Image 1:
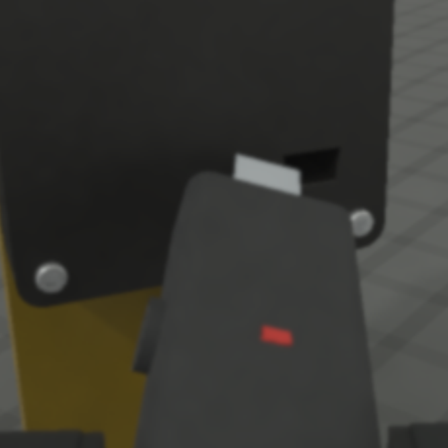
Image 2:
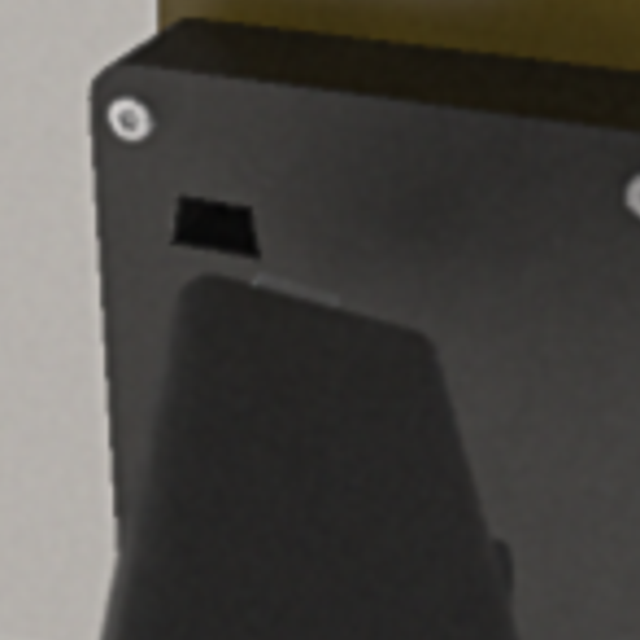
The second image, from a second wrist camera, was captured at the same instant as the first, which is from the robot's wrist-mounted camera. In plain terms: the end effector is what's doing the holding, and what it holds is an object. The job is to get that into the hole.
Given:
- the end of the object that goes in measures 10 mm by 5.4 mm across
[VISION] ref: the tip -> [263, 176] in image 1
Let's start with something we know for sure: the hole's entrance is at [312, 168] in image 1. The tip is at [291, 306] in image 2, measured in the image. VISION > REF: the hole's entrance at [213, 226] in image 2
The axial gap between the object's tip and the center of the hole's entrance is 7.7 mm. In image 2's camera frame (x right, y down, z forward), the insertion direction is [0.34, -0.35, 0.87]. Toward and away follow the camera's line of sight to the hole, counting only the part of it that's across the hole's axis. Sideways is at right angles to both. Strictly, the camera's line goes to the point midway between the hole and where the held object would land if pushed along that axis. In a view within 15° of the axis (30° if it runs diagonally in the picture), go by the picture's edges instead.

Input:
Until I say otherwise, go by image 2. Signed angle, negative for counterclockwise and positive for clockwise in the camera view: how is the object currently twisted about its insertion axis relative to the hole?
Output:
16°

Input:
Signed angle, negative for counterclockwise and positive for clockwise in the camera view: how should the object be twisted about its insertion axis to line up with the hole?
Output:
-16°

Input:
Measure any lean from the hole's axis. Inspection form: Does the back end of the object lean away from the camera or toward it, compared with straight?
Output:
The back end leans 19° toward the camera.

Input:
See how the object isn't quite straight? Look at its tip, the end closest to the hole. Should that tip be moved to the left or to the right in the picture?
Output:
Right

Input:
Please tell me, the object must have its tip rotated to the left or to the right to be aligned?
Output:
To the right.
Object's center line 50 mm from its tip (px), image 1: [256, 401]
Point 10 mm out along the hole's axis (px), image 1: [338, 189]
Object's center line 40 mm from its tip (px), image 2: [299, 526]
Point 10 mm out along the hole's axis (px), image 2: [172, 268]
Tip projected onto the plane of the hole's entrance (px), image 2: [318, 272]
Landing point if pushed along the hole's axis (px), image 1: [246, 160]

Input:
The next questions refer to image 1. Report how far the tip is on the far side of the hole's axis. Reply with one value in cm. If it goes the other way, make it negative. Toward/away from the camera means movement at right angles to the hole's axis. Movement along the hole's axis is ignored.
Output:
-1.05

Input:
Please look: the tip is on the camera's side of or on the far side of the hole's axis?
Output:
Camera's side
